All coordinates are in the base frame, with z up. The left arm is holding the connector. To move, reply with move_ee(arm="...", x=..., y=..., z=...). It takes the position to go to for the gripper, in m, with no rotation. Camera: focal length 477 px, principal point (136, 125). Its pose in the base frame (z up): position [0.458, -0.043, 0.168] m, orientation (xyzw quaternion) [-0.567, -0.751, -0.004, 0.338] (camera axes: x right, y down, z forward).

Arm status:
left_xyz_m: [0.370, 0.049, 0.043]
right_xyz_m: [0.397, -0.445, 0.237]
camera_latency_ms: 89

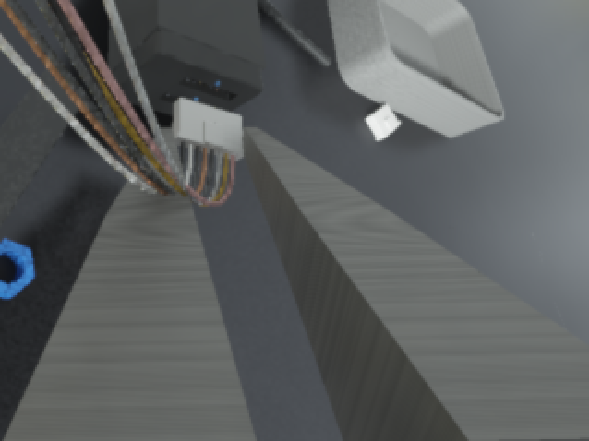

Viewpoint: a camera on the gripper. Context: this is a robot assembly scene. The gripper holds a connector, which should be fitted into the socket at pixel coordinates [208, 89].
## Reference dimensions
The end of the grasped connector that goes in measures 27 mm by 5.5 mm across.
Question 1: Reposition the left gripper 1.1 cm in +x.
move_ee(arm="left", x=0.381, y=0.049, z=0.043)
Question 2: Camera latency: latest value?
89 ms
